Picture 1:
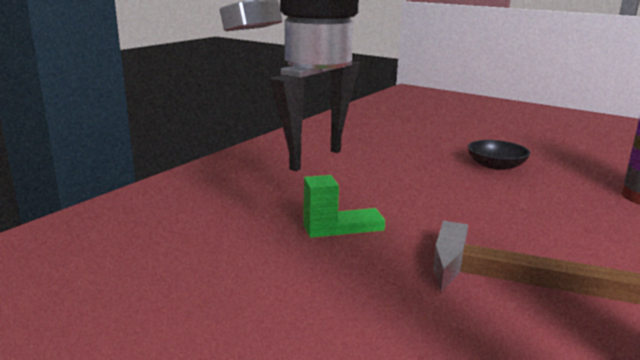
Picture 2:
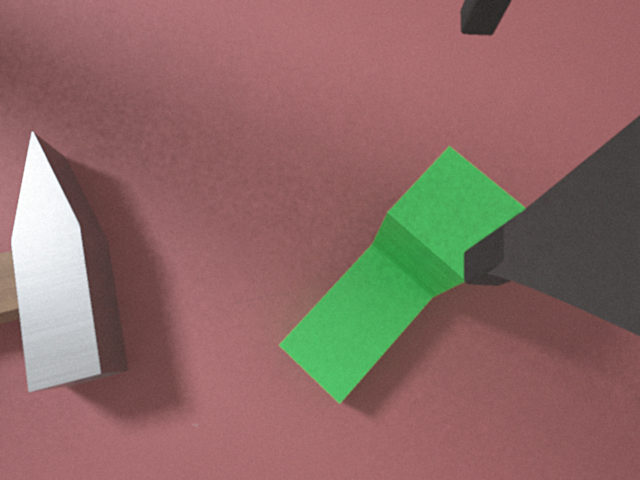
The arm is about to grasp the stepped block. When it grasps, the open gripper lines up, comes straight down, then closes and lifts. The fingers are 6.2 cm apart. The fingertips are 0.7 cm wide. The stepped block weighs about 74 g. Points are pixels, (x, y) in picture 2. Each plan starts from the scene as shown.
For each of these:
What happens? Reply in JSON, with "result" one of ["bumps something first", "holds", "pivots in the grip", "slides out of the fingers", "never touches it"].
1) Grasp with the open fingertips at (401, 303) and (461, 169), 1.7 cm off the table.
{"result": "holds"}
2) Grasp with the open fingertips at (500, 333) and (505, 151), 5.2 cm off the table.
{"result": "slides out of the fingers"}
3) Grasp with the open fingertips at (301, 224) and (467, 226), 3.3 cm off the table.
{"result": "bumps something first"}
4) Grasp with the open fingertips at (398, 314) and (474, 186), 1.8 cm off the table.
{"result": "holds"}
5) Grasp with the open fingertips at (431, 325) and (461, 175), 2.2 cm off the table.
{"result": "holds"}
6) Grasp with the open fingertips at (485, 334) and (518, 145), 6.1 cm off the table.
{"result": "never touches it"}
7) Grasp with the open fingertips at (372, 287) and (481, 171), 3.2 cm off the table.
{"result": "holds"}
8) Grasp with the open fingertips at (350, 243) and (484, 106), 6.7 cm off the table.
{"result": "never touches it"}
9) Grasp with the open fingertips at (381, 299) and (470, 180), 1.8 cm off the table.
{"result": "holds"}
